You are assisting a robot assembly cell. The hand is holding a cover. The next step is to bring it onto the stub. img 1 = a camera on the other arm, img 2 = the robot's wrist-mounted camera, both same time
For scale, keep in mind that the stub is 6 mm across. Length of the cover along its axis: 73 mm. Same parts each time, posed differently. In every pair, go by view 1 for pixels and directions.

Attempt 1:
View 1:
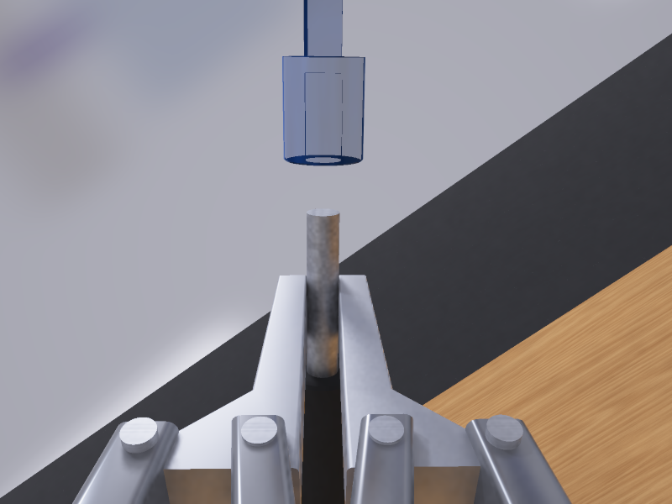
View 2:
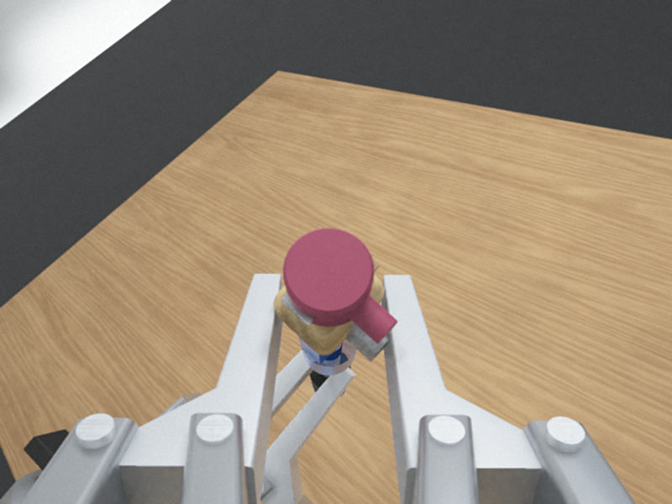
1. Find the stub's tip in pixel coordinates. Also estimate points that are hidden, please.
(323, 212)
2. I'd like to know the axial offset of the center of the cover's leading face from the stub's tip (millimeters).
9.4 mm

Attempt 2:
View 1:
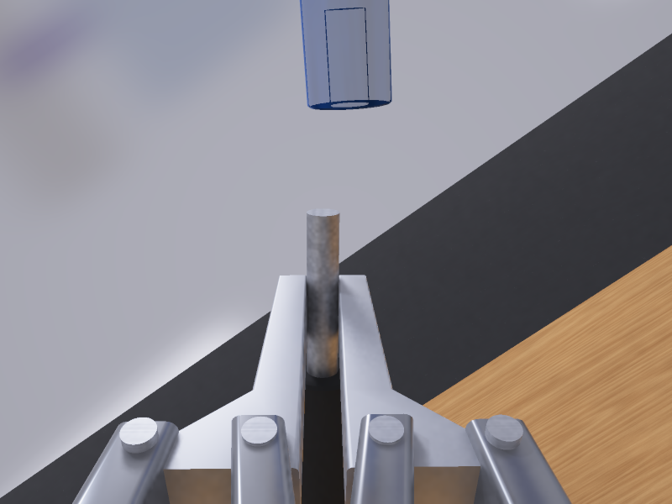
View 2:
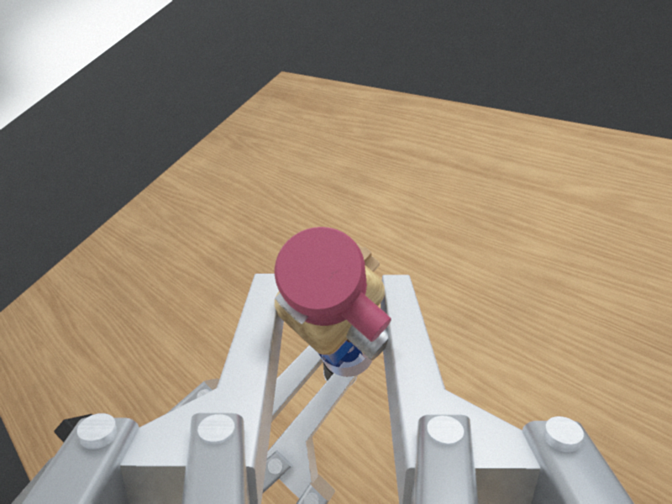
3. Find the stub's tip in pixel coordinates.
(323, 212)
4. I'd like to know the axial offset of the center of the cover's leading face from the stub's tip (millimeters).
19.1 mm

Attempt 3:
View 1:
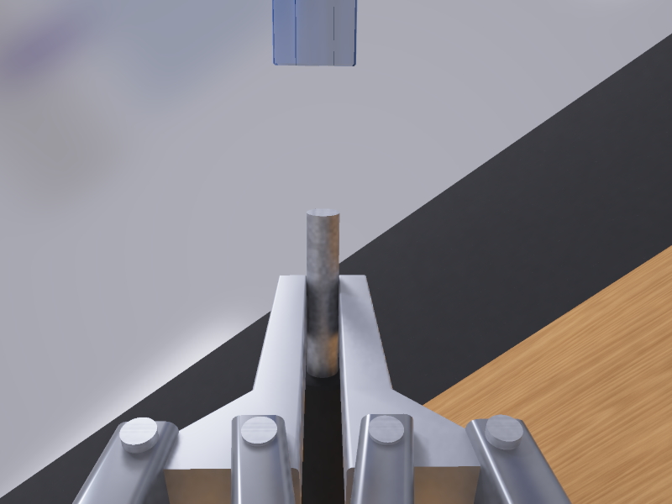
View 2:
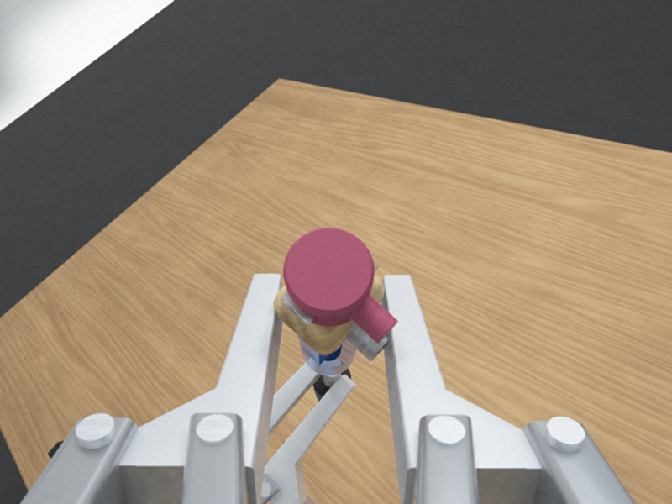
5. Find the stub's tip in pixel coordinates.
(323, 212)
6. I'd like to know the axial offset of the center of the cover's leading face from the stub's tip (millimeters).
25.2 mm
